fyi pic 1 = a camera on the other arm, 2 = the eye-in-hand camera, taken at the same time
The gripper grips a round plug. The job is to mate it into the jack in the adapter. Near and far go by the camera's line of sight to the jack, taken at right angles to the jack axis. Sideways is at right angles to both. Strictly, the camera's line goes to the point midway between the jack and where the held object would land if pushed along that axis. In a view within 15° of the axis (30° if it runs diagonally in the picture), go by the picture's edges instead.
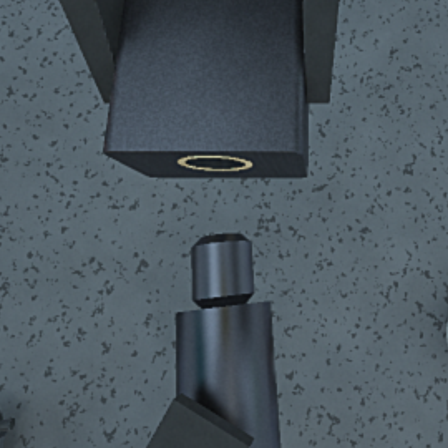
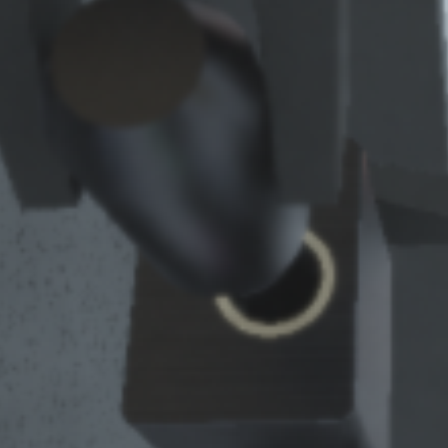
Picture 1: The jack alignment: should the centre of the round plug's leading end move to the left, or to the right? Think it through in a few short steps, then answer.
Tip at (221, 236), jack at (215, 163)
Gap along the axis ≈ 15.5 mm
Pushed straight in, it lands at (226, 164)
Its miss has a component of 10.5 px to the right
Scale that way ≈ 4.6 px/mm
Offset = 10.5 / 4.6 = 2.3 mm
Answer: left
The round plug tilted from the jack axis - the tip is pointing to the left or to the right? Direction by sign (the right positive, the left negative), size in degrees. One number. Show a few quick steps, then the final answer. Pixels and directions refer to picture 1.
Tip at (221, 236)
30 mm back along its center line: (227, 395)
If it were straight, that would be at (210, 395)
The difference has a component of 16.7 px to the right
At about 5.27 px/mm, that's 16.7 / 5.27 = 3.2 mm
Its rear end leans asin(3.2 / 30) = 6° that way, so its tip points to the left
Answer: -6
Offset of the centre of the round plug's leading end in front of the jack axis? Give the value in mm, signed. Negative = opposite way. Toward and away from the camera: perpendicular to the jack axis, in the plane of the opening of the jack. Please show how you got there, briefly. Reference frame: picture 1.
Picture 1: tip at (221, 236), jack at (215, 163)
Picture 2: tip at (244, 248), jack at (273, 278)
Let g be the gap along the axis, d the offset away from picture 1's camera, and s the offset to the right in picture 1
s ≈ 2.3 mm
In picture 1 it looks 15.3 mm out along the axis: 0.98 g + 0.19 d = 15.3
In picture 2 it looks -1.7 mm across the axis (right is positive): -0.78 d - 0.63 s = -1.7
Solving: g = 15.5 mm, d = 0.3 mm
Answer: -0.3
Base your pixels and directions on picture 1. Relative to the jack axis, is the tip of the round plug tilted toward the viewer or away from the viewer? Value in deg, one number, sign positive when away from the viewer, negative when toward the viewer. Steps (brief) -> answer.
If it were straight, the round plug would be seen about 87° from end-on
It's seen about 83° from end-on
Its rear end leans 87 - 83 = 4° toward the viewer, so its tip points away from the viewer
Answer: 4
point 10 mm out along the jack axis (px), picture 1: (212, 209)
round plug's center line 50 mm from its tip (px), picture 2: (145, 84)
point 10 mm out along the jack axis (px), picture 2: (260, 249)
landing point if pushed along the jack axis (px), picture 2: (267, 293)
